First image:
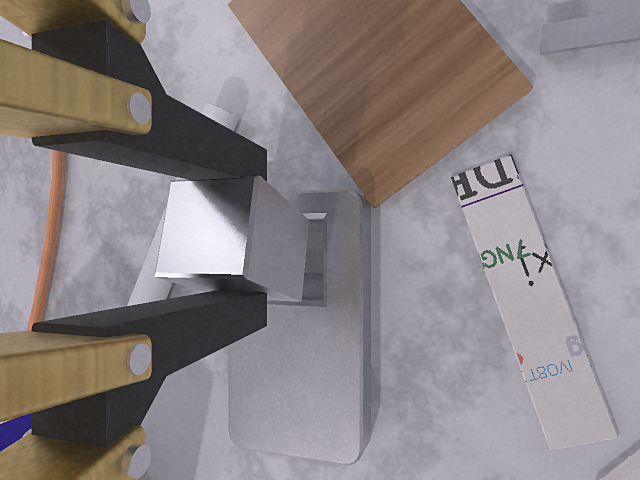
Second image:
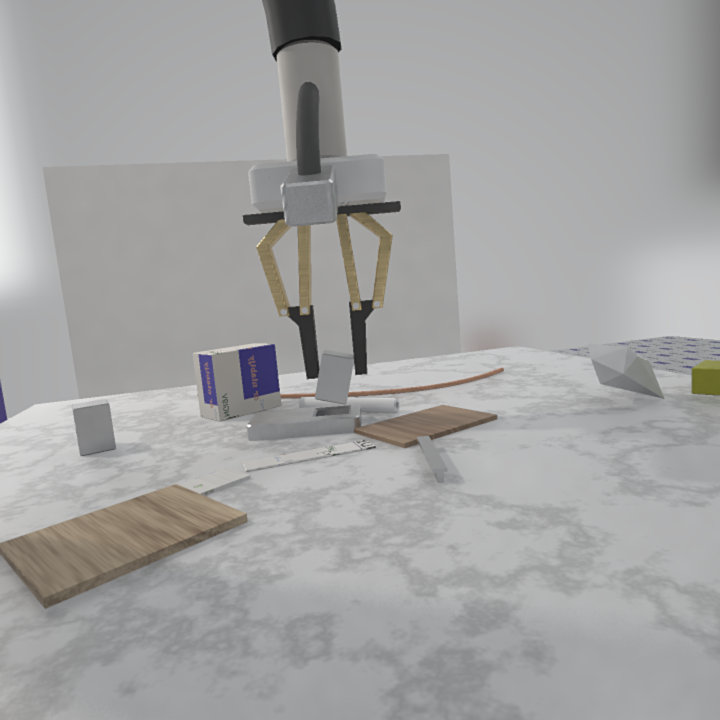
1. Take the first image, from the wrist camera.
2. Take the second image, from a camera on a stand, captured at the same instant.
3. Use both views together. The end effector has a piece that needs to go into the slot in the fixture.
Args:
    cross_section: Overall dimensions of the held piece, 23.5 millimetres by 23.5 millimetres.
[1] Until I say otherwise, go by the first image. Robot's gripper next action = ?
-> Tilt the piece's rear end 14.8° toward the bottom of the picture, pivoting on its leading end. Shift the piece 1 mm nearer to the camera. Then push it straight in.
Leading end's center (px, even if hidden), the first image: (268, 260)
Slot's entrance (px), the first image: (283, 259)
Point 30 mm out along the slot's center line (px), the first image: (235, 263)
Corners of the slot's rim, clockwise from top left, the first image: (247, 219), (321, 218), (321, 301), (247, 298)
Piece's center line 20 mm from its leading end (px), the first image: (235, 242)
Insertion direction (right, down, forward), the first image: [0.32, 0.00, 0.95]
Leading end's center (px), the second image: (331, 398)
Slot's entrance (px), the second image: (332, 410)
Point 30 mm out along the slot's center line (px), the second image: (328, 371)
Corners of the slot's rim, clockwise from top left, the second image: (317, 408), (349, 405), (348, 413), (314, 416)
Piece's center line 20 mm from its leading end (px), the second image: (335, 373)
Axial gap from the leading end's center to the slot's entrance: 9 mm
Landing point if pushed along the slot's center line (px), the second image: (332, 410)
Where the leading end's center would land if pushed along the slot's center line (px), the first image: (280, 259)
